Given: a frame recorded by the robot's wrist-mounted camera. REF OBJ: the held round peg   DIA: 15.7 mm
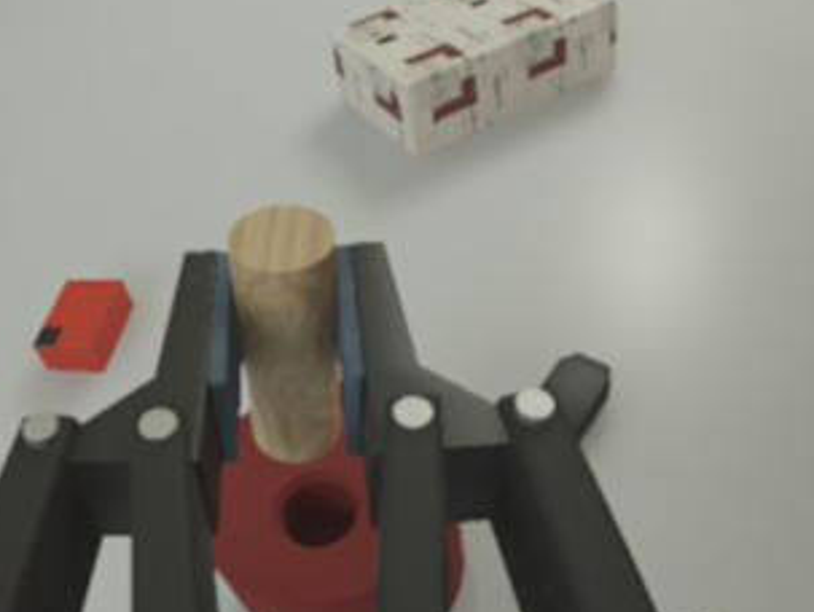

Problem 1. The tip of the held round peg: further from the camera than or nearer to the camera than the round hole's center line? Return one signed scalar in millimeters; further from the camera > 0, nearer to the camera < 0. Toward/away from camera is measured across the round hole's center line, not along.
3.4
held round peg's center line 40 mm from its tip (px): (283, 258)
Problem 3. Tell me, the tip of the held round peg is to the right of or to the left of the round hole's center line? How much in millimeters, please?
right, 2.3 mm
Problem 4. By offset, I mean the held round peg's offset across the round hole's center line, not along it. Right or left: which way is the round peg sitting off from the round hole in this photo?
right
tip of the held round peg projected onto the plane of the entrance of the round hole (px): (322, 493)
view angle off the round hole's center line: 31 deg
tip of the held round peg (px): (296, 427)
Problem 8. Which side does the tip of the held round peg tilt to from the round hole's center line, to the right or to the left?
left
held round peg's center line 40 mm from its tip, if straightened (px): (236, 272)
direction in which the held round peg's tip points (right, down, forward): [0.05, 0.73, 0.68]
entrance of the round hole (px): (317, 509)
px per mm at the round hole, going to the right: 4.9
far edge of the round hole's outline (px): (305, 480)
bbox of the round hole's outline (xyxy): [279, 476, 355, 544]
